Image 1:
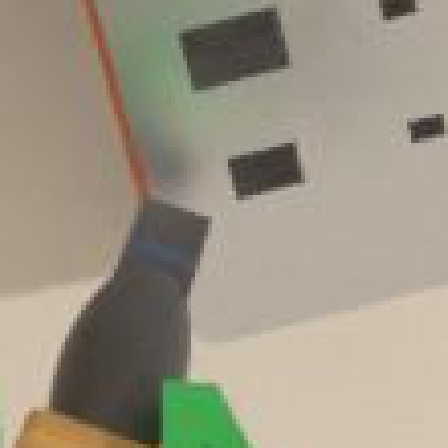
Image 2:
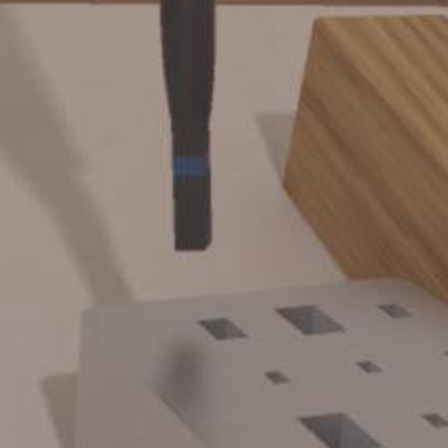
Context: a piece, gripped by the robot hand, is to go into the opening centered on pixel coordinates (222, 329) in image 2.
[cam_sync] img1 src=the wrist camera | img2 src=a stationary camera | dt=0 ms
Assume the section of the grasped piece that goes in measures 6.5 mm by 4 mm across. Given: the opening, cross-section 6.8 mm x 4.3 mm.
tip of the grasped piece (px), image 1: (172, 224)
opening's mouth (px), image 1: (266, 170)
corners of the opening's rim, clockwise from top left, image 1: (226, 158), (295, 140), (306, 182), (237, 200)
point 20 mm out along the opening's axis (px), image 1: (289, 239)
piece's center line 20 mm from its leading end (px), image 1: (141, 315)
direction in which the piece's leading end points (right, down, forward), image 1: [0.15, -0.31, 0.94]
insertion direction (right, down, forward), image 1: [-0.03, -0.26, 0.96]
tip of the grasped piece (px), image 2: (193, 247)
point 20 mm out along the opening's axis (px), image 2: (232, 179)
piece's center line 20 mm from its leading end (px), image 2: (189, 94)
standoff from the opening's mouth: 7.7 mm
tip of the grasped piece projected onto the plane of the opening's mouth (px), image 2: (190, 302)
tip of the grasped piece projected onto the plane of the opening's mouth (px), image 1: (167, 198)
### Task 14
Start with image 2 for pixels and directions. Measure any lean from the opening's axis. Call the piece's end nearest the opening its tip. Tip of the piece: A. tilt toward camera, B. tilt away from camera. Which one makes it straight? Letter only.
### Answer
B
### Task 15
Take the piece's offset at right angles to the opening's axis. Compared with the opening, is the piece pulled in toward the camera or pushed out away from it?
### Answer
Pushed out
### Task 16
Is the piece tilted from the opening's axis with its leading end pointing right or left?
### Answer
right
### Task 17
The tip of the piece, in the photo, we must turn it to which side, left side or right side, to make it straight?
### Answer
left
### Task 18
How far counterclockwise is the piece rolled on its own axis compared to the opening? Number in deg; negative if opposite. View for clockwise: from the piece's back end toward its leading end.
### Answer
-33
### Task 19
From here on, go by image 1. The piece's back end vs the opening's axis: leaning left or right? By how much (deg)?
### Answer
11° left
